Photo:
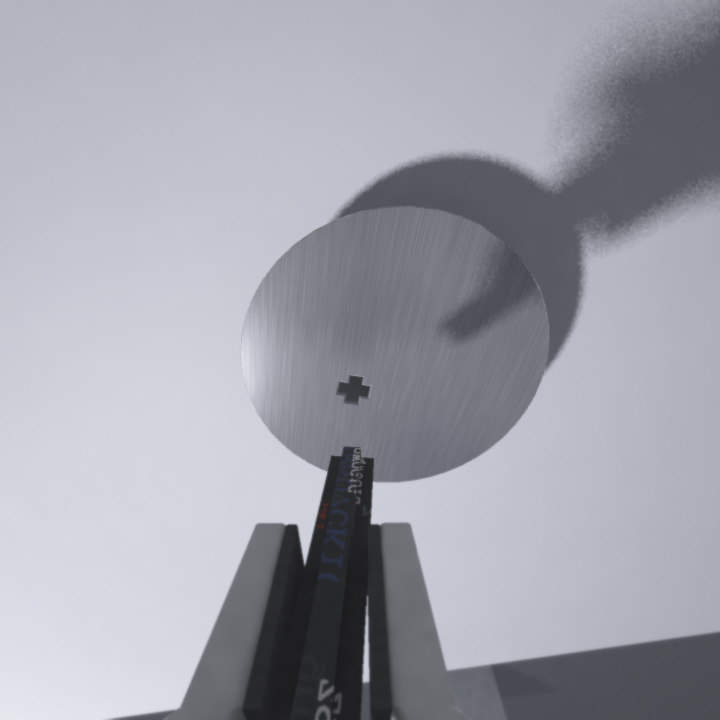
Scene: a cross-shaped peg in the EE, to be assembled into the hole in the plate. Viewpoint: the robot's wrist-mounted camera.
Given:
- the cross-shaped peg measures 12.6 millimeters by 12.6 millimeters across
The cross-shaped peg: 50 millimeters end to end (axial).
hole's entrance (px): (354, 390)
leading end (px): (352, 463)
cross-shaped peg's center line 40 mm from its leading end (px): (327, 641)
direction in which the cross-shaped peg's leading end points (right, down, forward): [0.08, -0.42, 0.90]
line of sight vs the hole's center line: 32 degrees
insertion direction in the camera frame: [0.00, -0.44, 0.90]
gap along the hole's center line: 40.2 mm
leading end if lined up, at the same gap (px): (352, 463)
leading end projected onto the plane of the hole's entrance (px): (354, 390)

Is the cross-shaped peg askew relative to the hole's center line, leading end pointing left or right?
right

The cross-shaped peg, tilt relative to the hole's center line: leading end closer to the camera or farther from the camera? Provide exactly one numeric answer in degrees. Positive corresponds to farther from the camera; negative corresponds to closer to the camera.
1

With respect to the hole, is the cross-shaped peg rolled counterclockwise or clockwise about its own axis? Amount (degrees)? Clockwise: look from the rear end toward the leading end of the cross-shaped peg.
counterclockwise, 10 degrees

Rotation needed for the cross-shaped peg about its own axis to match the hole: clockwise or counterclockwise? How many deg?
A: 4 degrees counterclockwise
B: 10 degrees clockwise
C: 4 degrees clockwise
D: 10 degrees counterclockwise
B
